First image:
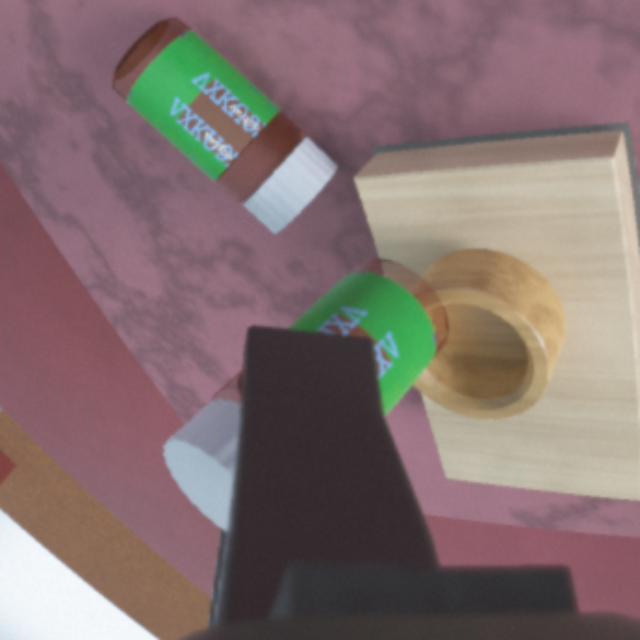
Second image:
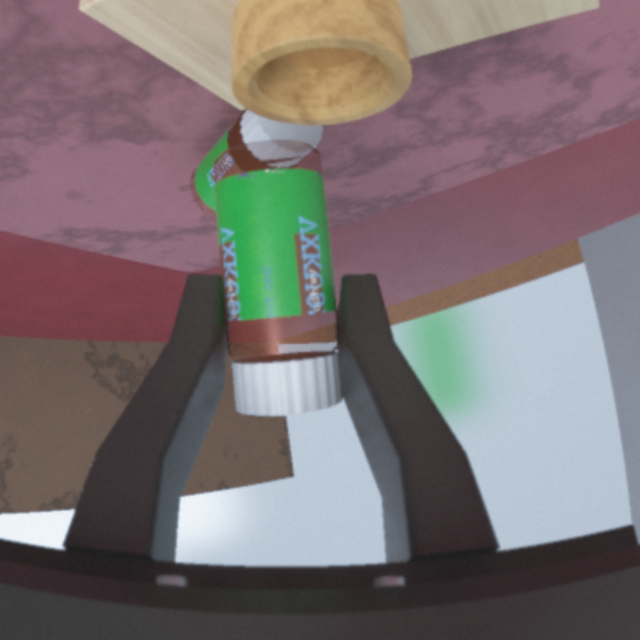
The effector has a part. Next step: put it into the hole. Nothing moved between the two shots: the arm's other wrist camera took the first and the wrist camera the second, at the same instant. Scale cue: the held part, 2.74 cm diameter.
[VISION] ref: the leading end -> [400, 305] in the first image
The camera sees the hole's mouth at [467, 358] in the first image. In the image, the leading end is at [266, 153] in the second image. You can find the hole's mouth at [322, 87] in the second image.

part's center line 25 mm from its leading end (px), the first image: [337, 370]
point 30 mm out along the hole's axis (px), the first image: [421, 442]
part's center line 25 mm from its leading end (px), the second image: [275, 250]
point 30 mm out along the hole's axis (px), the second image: [330, 212]
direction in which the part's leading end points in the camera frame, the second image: [-0.09, -0.98, 0.20]
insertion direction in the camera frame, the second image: [-0.02, -0.94, 0.33]
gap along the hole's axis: 8 mm
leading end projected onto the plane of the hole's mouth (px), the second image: [265, 124]
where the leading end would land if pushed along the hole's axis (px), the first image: [414, 285]

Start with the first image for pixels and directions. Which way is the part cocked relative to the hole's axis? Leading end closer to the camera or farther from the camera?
closer

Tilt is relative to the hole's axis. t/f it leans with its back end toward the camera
false

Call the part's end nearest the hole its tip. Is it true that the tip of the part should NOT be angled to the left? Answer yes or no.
no

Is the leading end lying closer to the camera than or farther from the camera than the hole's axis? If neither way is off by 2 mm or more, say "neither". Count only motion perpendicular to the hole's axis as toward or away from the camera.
closer

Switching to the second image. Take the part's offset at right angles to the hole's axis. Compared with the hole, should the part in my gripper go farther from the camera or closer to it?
It should go closer to the camera.

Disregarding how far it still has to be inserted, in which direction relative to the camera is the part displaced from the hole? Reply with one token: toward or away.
away
